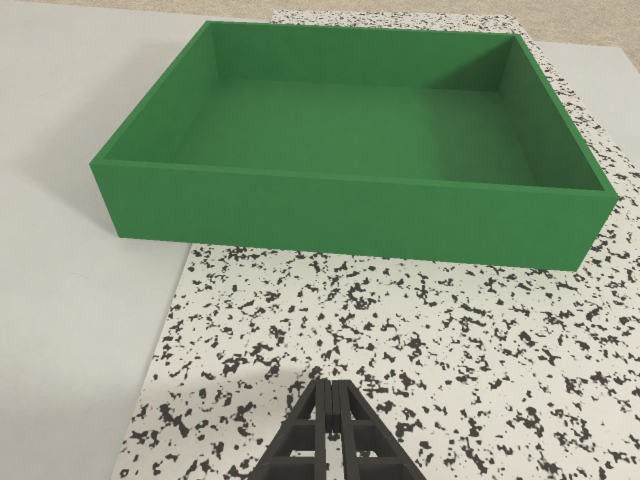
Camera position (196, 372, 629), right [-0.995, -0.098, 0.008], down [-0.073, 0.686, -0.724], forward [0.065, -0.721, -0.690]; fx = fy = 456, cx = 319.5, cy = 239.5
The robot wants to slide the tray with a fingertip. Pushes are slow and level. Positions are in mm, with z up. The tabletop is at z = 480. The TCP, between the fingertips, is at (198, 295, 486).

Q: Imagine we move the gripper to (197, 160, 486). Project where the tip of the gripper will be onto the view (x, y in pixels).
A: (352, 163)

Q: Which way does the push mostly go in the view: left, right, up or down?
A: up

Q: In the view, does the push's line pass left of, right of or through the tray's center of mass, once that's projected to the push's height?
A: Through it

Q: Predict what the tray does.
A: It slides along with almost no turn.

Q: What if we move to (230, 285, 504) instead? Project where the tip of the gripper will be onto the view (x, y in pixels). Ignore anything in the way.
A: (238, 324)

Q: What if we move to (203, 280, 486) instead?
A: (322, 348)

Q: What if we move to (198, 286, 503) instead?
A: (334, 335)
